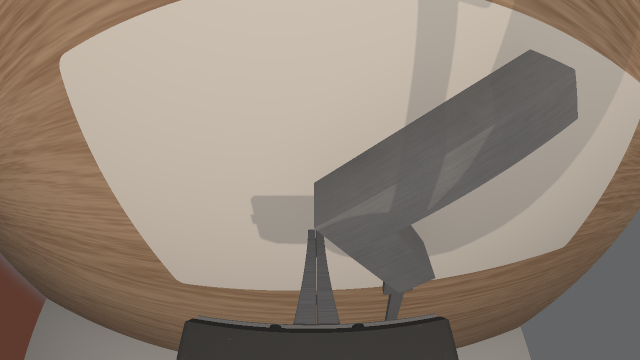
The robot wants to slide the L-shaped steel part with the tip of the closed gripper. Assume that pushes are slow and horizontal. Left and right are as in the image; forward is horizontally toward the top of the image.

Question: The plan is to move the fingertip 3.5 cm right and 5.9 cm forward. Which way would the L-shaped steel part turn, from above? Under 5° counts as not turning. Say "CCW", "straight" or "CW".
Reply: CW

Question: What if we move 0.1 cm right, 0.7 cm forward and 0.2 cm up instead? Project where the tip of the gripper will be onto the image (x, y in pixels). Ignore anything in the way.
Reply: (317, 228)

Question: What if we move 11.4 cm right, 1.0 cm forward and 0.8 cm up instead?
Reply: (488, 222)

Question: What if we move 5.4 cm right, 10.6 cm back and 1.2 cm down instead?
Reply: (372, 288)

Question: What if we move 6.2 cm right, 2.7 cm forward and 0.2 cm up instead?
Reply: (426, 200)
